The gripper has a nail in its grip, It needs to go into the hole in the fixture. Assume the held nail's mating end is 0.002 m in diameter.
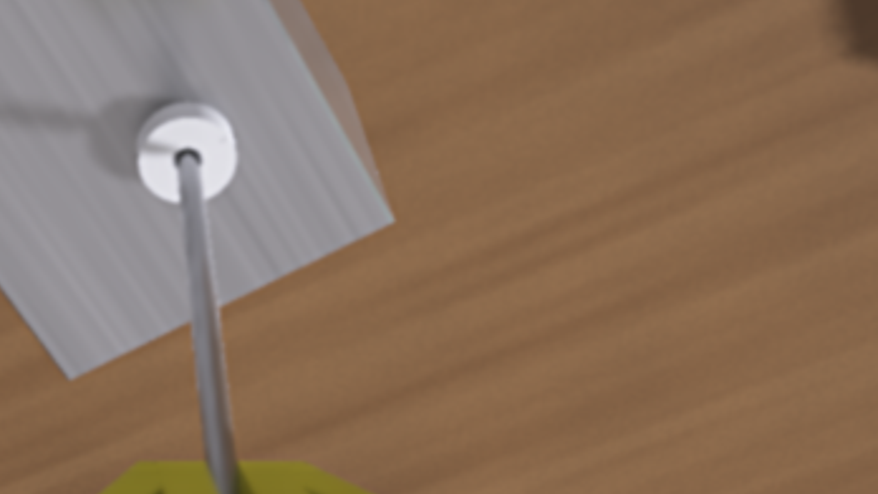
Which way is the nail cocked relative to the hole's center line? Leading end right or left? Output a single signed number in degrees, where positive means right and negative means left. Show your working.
Leading end at [187, 153]
30 mm back along its center line: [212, 381]
If it were straight, that would be at [222, 373]
The difference has a component of 11.3 px left
At about 15.17 px/mm, that's 11.3 / 15.17 = 0.7 mm
Its back end leans asin(0.7 / 30) = 1° that way, so its leading end points right
Answer: +1
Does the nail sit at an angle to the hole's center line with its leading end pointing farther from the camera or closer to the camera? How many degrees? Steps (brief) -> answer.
If it were straight, the nail would be seen about 29° from end-on
It's seen about 30° from end-on
Its back end leans 30 - 29 = 1° farther from the camera, so its leading end points closer to the camera
Answer: closer, 1°
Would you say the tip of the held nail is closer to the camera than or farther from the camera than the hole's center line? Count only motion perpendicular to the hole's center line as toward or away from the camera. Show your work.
Leading end at [187, 153], hole at [187, 161]
Gap along the axis ≈ 0.2 mm
Pushed straight in, it lands at [186, 152]
Its miss has a component of 8.6 px closer to the camera
Scale that way ≈ 10.75 px/mm
Offset = 8.6 / 10.75 = 0.8 mm
Answer: closer
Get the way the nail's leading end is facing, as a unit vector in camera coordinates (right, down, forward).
[0.00, -0.56, 0.83]
